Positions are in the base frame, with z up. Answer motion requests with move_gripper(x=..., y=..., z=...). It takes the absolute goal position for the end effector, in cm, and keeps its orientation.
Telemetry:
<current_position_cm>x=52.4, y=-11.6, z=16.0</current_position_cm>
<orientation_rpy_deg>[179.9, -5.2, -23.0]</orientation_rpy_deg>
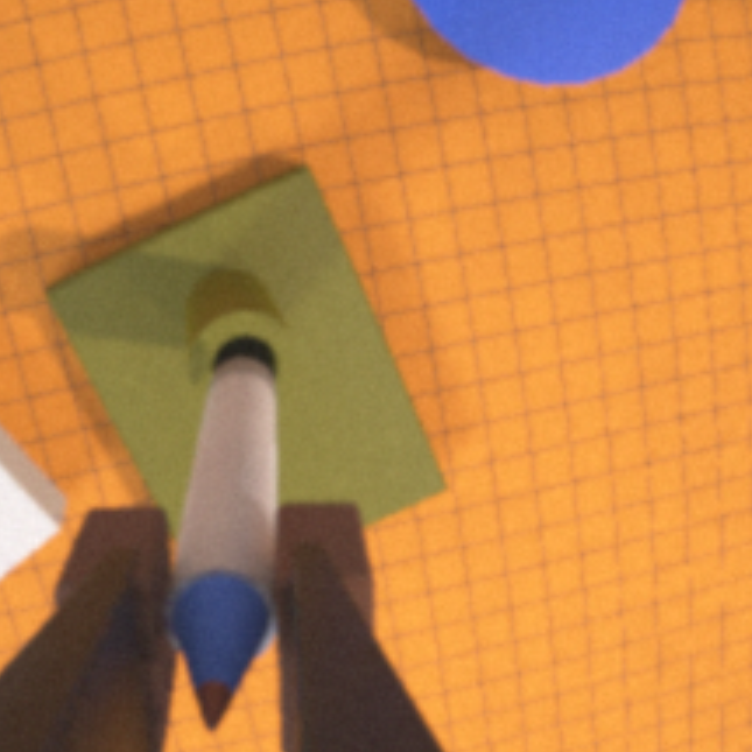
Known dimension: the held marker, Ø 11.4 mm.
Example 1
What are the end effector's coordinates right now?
x=52.4, y=-11.6, z=16.0

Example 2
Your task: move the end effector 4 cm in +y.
move_gripper(x=52.4, y=-7.6, z=16.0)
